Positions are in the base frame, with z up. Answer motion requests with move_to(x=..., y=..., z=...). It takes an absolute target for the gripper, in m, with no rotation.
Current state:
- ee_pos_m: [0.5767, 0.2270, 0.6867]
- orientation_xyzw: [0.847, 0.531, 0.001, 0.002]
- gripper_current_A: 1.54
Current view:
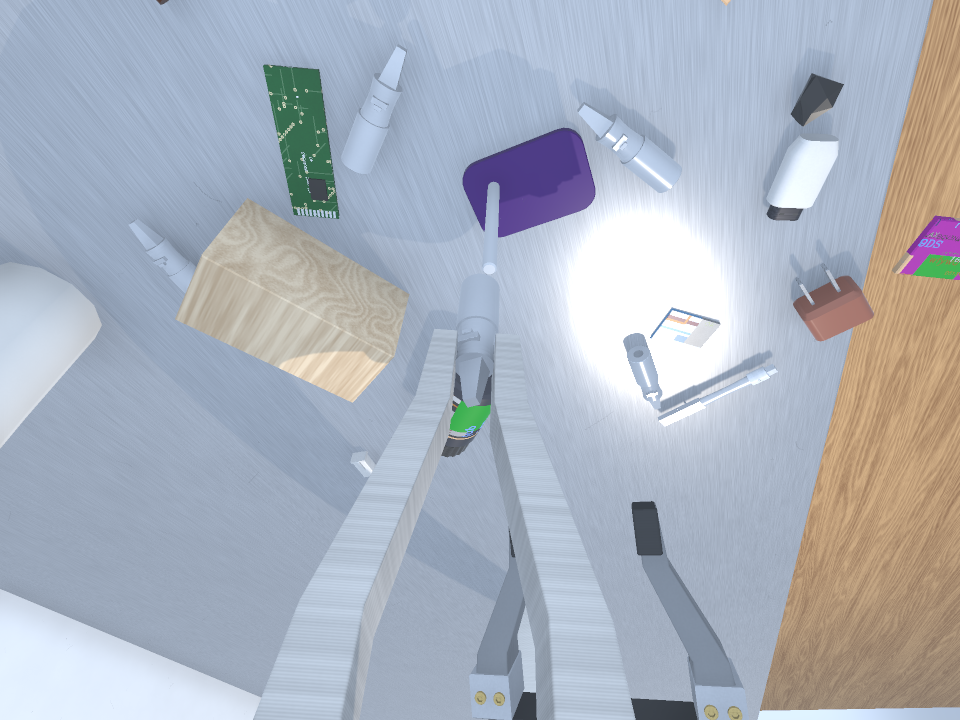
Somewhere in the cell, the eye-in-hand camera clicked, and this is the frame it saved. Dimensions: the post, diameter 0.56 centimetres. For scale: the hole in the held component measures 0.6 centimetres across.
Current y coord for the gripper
0.2270
